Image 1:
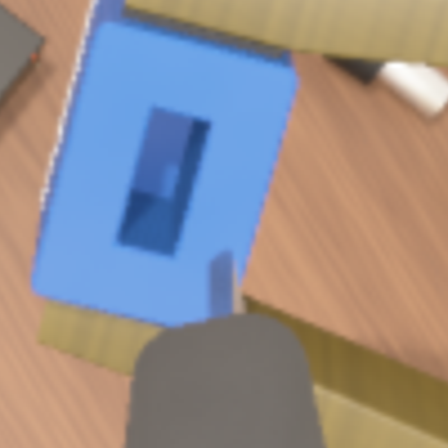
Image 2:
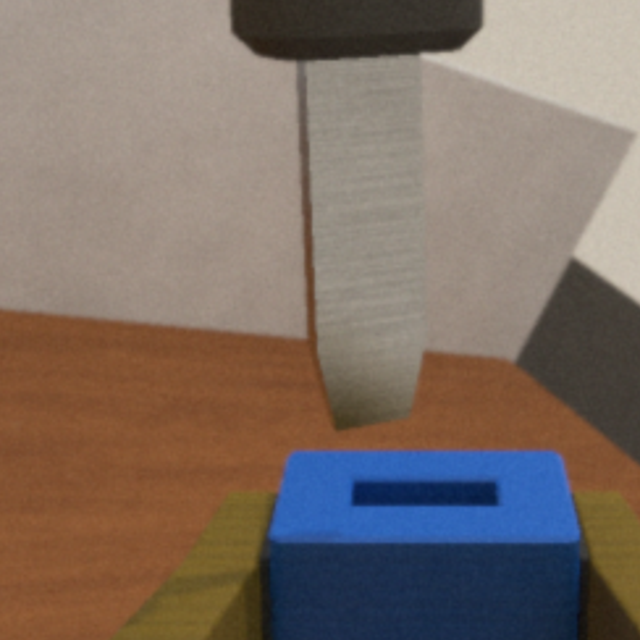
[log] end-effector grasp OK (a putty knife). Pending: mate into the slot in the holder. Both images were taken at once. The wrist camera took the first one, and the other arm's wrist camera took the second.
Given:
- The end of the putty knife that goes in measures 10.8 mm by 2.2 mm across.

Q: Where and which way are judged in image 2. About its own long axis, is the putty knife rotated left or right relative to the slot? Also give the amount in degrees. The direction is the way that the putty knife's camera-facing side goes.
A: 27 degrees right

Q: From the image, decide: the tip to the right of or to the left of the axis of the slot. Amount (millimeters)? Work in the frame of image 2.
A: 5 mm left

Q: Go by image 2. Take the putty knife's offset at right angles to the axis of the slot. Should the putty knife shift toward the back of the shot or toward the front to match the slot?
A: Toward the back

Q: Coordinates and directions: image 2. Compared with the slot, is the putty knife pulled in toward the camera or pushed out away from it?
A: Pulled in

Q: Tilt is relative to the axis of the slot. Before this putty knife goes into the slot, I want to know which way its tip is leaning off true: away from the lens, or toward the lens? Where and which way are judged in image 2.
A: Toward the lens

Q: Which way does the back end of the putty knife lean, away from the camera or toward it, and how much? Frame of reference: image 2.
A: Away from the camera, 2 degrees.
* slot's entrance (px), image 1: (163, 184)
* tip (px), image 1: (233, 284)
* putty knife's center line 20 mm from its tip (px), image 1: (233, 363)
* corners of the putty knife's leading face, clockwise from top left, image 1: (219, 250), (231, 248), (247, 318), (235, 320)
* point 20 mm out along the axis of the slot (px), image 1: (165, 249)
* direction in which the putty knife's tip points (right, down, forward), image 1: [-0.02, -0.30, 0.95]
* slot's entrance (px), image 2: (424, 490)
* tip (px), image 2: (370, 422)
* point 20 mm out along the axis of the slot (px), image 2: (424, 297)
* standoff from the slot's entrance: 11 mm
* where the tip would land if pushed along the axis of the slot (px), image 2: (372, 527)
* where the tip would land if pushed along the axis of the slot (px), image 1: (229, 249)

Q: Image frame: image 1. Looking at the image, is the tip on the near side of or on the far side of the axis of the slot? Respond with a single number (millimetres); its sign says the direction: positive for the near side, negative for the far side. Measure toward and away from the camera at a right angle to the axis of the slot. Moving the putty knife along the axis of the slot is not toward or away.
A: -7

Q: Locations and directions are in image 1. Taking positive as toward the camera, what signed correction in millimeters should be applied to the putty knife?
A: +7 mm
